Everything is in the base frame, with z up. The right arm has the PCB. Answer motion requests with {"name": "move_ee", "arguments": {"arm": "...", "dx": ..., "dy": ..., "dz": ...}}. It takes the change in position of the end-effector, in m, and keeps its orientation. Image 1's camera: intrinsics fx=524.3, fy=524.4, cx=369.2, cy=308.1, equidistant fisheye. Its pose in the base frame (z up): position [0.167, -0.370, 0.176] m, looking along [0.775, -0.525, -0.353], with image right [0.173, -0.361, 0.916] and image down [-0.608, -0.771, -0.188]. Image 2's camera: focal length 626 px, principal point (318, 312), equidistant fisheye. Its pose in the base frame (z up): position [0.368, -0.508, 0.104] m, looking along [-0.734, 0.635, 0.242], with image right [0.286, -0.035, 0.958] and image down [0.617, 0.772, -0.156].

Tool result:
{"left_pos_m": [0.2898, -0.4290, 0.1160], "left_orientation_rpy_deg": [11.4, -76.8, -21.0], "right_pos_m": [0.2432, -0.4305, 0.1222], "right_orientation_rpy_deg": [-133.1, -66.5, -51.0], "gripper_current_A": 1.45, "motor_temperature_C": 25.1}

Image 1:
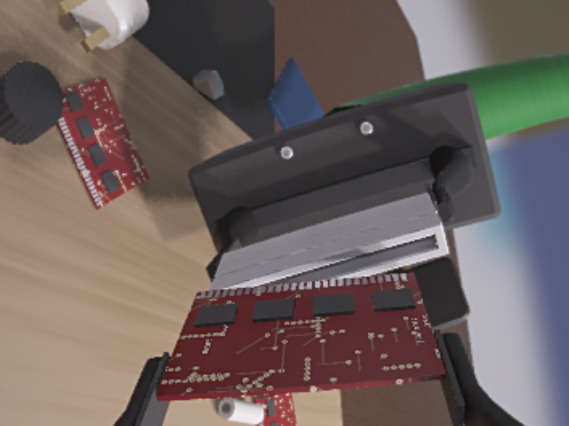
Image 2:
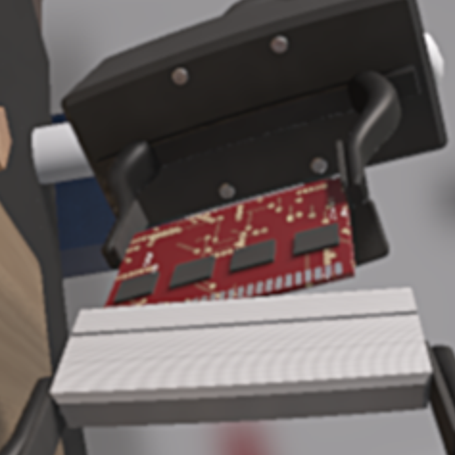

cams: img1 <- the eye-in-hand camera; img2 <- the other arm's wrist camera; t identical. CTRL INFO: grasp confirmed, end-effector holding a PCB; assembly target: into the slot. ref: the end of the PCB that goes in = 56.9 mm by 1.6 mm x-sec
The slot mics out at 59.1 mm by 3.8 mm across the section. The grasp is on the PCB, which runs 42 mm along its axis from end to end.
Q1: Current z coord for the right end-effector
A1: 0.1222 m

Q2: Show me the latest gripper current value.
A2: 1.45 A
